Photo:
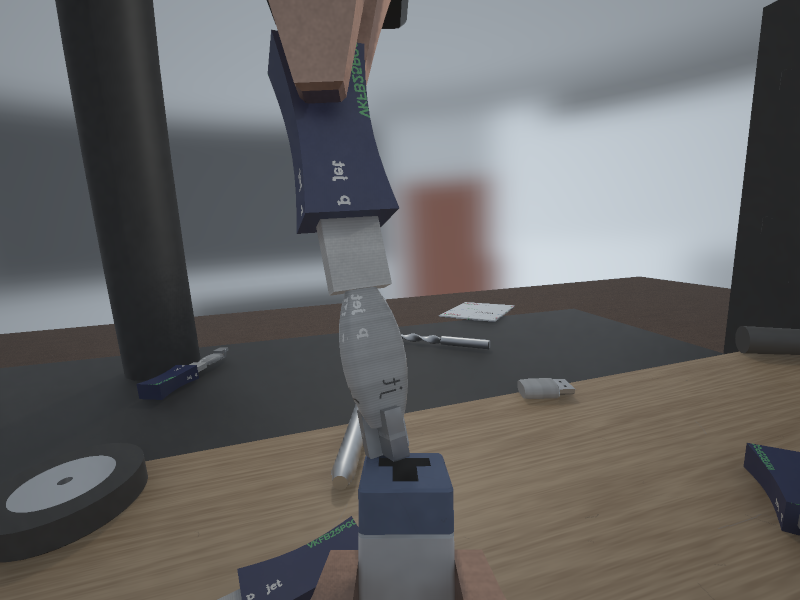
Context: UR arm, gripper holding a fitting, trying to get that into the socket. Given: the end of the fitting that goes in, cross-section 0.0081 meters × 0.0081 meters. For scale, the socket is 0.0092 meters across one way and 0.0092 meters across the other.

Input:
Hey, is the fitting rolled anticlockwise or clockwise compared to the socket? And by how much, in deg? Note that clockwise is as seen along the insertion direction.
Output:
anticlockwise, 24 degrees
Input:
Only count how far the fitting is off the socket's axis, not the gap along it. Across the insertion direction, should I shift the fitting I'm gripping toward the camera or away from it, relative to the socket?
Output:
I should shift it toward the camera.
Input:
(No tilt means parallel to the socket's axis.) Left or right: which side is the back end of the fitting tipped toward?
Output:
Left
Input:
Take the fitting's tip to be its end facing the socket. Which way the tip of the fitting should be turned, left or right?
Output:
It should be turned to the left.
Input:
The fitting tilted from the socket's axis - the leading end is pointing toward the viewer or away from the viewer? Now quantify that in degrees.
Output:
toward, 3 degrees
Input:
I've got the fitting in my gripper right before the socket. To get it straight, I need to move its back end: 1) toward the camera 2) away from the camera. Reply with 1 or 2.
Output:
1
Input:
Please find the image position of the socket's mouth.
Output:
[404, 468]
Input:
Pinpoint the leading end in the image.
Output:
[393, 454]
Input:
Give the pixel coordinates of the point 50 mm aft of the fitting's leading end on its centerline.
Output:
[341, 193]
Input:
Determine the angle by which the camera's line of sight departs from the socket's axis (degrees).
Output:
67 degrees
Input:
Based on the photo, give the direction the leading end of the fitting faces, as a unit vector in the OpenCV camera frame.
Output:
[0.20, 0.97, -0.10]
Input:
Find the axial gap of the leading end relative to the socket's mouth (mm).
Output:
1 mm
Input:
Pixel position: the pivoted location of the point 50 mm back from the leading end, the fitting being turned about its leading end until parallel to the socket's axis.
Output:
[391, 181]
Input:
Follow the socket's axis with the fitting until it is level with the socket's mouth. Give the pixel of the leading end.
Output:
[393, 461]
